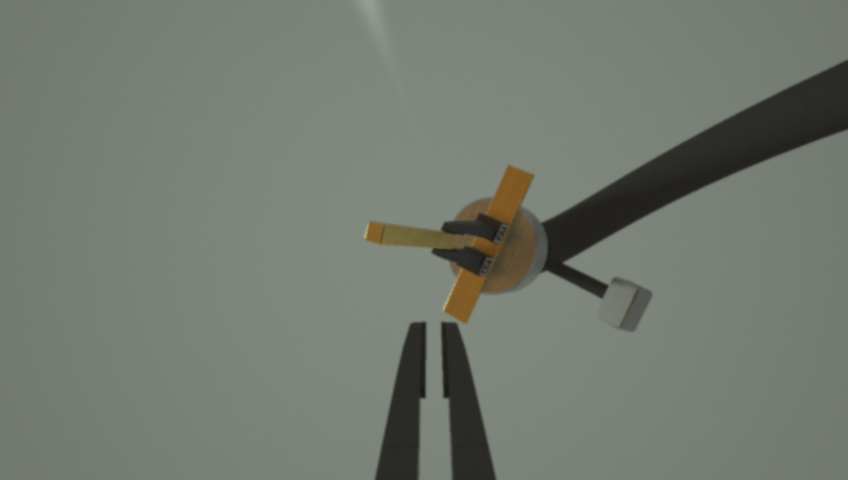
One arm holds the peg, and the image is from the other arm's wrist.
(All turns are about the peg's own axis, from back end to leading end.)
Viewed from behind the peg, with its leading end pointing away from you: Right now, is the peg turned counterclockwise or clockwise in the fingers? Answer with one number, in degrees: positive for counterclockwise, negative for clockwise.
-10
